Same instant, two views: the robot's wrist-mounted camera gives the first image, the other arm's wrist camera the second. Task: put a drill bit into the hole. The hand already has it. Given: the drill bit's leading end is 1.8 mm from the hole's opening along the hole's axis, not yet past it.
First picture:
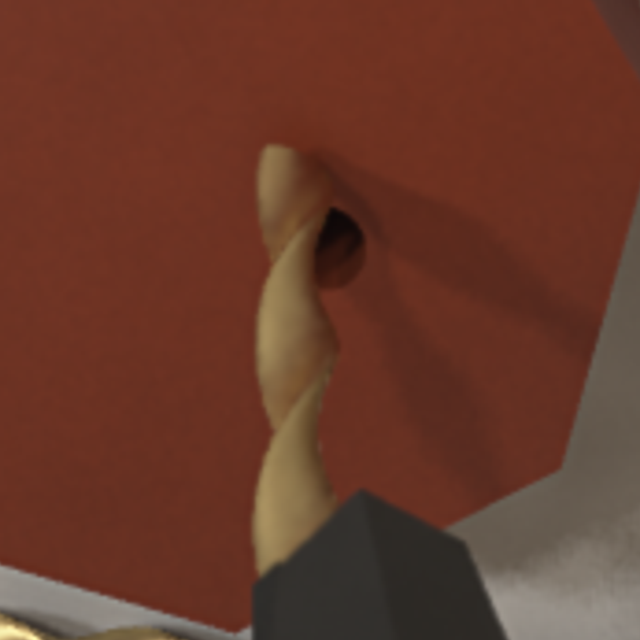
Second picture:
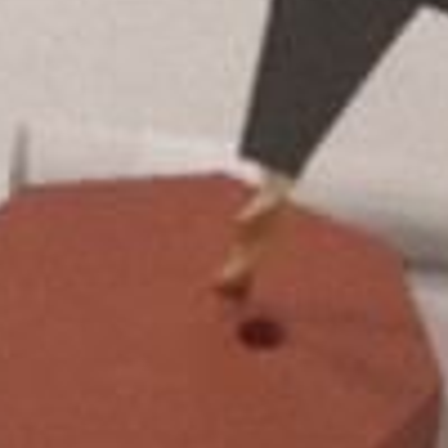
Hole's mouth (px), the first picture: (321, 248)
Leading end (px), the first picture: (295, 165)
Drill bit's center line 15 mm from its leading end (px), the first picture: (297, 342)
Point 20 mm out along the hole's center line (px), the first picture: (295, 406)
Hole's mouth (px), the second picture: (262, 333)
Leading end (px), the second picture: (227, 292)
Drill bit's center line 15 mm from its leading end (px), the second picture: (260, 216)
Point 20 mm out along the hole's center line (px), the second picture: (269, 195)
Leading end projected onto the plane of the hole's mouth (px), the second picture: (227, 304)
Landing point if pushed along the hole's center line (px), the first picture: (297, 154)
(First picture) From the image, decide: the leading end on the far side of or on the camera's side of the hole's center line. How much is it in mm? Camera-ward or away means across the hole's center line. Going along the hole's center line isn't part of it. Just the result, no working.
6.1 mm to the camera's side
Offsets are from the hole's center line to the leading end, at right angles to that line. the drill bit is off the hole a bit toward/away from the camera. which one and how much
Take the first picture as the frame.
toward, 6.1 mm
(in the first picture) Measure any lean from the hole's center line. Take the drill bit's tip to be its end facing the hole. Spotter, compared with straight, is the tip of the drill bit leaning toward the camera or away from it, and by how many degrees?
Toward the camera, 17°
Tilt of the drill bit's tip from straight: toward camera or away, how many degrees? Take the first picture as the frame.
Toward, 17°
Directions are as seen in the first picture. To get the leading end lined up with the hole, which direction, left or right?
Right
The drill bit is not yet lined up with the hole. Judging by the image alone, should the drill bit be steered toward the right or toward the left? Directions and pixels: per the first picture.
Toward the right
